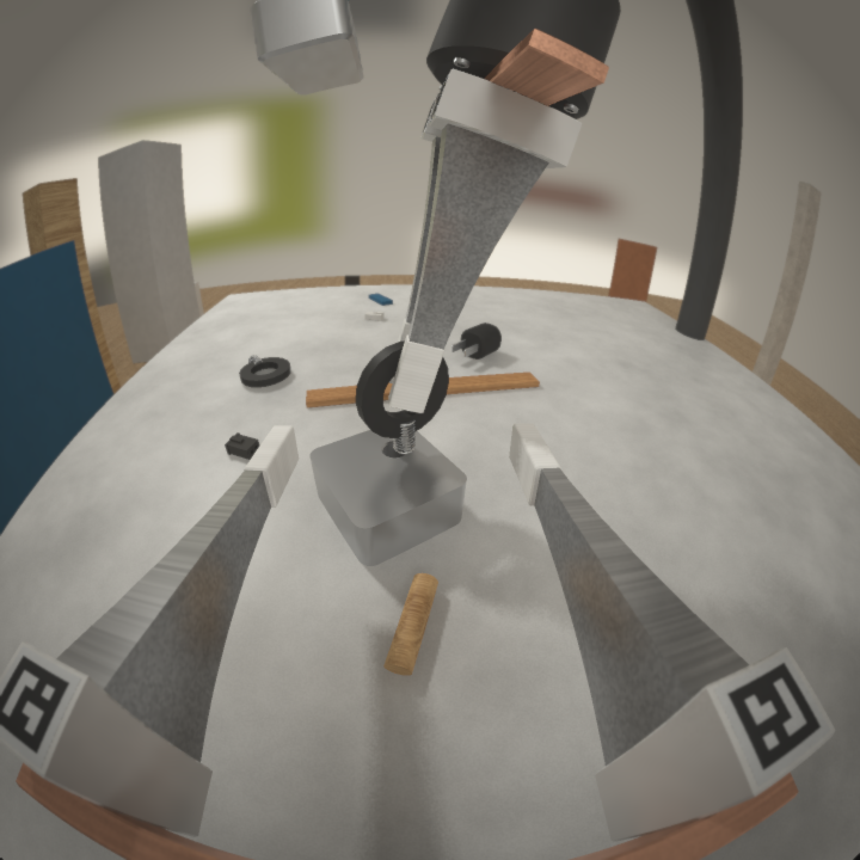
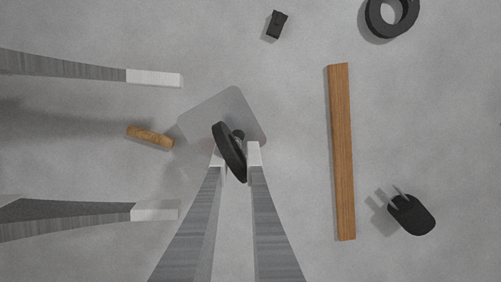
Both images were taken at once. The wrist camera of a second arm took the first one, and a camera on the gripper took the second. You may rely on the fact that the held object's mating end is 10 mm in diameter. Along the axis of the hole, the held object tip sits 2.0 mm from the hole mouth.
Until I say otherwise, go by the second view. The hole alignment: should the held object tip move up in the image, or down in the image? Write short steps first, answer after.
Tip at (235, 142), hole at (237, 136)
Gap along the axis ≈ 2.0 mm
Pushed straight in, it lands at (235, 141)
Its miss has a component of 5.2 px down in the image
Scale that way ≈ 1.24 px/mm
Offset = 5.2 / 1.24 = 4.2 mm
=> Up

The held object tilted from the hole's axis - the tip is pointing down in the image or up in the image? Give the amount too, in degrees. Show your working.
Tip at (235, 142)
50 mm back along its center line: (231, 160)
If it were straight, that would be at (231, 160)
The difference has a component of 0.0 px down in the image
At about 1.8 px/mm, that's 0.0 / 1.8 = 0.0 mm
Its rear end leans asin(0.0 / 50) = 0° that way
=> 0 deg

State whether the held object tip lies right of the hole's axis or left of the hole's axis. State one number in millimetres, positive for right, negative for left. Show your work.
Tip at (235, 142), hole at (237, 136)
Gap along the axis ≈ 2.0 mm
Pushed straight in, it lands at (235, 141)
Its miss has a component of 2.1 px left
Scale that way ≈ 1.27 px/mm
Offset = 2.1 / 1.27 = 1.7 mm
=> -1.7

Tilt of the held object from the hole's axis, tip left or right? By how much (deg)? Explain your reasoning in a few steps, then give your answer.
Tip at (235, 142)
50 mm back along its center line: (231, 160)
If it were straight, that would be at (231, 160)
The difference has a component of 0.0 px left
At about 1.88 px/mm, that's 0.0 / 1.88 = 0.0 mm
Its rear end leans asin(0.0 / 50) = 0° that way
=> 0 deg
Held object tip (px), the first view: (404, 447)
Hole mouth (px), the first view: (394, 449)
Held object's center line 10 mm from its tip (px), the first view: (404, 429)
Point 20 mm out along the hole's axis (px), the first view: (394, 412)
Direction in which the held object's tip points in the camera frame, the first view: [-0.03, 0.83, 0.55]
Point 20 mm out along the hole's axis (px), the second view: (236, 141)
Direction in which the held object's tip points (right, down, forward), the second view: [-0.03, -0.18, 0.98]
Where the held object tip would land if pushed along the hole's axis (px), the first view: (404, 451)
